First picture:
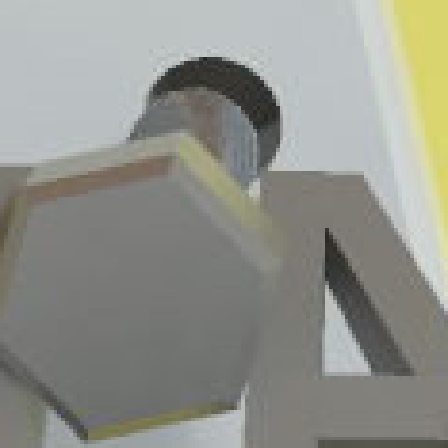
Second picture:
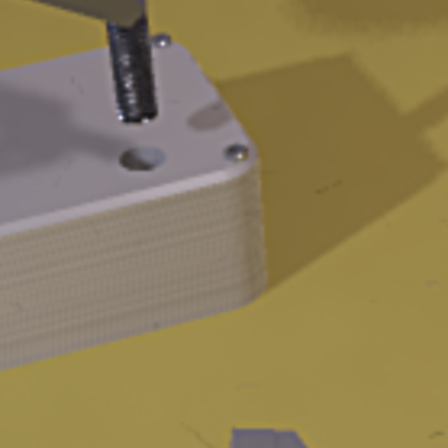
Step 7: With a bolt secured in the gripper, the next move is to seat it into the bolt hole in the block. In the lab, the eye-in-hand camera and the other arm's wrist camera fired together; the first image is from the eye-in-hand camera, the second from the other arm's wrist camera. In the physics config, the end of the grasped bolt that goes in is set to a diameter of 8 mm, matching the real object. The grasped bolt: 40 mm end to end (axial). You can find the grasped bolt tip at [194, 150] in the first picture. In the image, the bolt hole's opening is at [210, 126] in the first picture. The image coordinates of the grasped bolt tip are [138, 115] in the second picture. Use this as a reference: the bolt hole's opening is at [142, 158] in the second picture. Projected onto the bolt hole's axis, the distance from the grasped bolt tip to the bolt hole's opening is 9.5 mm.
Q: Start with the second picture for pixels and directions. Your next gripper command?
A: It's lined up and straight, so push it straight in.
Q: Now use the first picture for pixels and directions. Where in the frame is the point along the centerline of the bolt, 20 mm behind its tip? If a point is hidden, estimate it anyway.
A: [166, 216]
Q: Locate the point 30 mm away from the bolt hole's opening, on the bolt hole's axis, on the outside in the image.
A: [169, 221]
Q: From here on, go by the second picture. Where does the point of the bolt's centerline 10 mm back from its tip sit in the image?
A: [132, 70]
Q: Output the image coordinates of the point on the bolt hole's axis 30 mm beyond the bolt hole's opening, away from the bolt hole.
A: [125, 20]
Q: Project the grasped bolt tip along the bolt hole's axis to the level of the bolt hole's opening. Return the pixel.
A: [143, 157]
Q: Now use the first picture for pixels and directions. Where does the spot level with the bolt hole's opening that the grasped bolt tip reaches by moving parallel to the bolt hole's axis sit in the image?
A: [206, 124]
